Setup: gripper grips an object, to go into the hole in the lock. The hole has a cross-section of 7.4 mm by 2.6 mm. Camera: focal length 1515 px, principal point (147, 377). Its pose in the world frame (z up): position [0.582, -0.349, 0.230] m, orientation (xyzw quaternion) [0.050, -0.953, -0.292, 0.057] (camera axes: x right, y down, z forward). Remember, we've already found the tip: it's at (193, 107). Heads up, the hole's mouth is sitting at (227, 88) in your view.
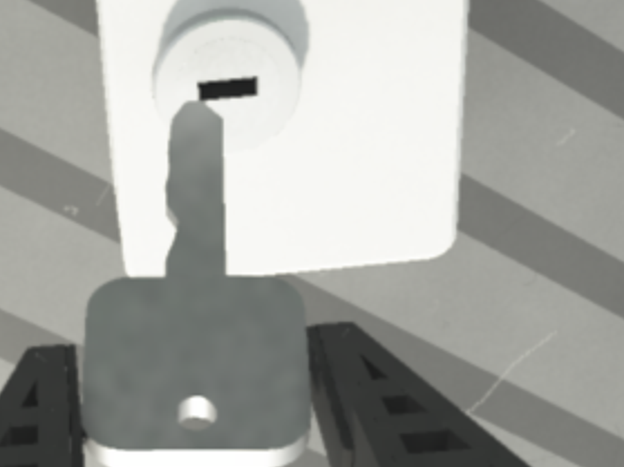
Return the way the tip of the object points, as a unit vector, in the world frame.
[-0.05, -0.31, -0.95]

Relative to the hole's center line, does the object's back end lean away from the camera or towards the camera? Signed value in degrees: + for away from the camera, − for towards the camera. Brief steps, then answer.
Tip at (193, 107)
50 mm back along its center line: (196, 453)
If it were straight, that would be at (251, 335)
The difference has a component of 115.3 px away from the camera
At about 8.58 px/mm, that's 115.3 / 8.58 = 13.4 mm
Its back end leans asin(13.4 / 50) = 16° that way, so its tip points towards the camera
=> 16

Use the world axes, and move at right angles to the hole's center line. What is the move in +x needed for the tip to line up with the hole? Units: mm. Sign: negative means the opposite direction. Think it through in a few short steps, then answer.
Move right ≈ 4.5 mm, along [-0.92, -0.39, 0.00]
Move away from the camera ≈ 1.5 mm, along [-0.39, 0.92, 0.00]
x: 4.5 × -0.92 + 1.5 × -0.39 = -4.7 mm
=> -4.7

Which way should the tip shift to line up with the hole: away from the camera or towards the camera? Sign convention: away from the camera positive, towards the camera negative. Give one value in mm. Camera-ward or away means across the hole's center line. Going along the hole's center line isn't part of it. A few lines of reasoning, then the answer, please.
Tip at (193, 107), hole at (227, 88)
Gap along the axis ≈ 5.5 mm
Pushed straight in, it lands at (189, 88)
Its miss has a component of 11.1 px towards the camera
Scale that way ≈ 7.59 px/mm
Offset = 11.1 / 7.59 = 1.5 mm
=> 1.5

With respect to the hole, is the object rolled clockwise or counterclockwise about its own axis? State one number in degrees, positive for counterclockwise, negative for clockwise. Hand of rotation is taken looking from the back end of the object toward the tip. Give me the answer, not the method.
-2

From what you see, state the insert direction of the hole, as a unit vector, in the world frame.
[0.00, 0.00, -1.00]

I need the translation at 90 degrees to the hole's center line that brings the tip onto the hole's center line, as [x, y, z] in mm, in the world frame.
[-4.7, -0.4, 0.0]

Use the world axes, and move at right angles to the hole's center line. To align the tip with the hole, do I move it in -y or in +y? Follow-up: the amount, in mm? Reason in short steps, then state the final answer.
Move right ≈ 4.5 mm, along [-0.92, -0.39, 0.00]
Move away from the camera ≈ 1.5 mm, along [-0.39, 0.92, 0.00]
y: 4.5 × -0.39 + 1.5 × 0.92 = -0.4 mm
=> 0.4 mm -y

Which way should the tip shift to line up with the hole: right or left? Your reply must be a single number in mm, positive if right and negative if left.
4.5

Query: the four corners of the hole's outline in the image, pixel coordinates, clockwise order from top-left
(196, 81), (257, 75), (258, 95), (198, 101)

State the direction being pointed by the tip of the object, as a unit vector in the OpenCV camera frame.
[0.01, -0.79, 0.61]

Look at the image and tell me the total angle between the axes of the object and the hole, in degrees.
19
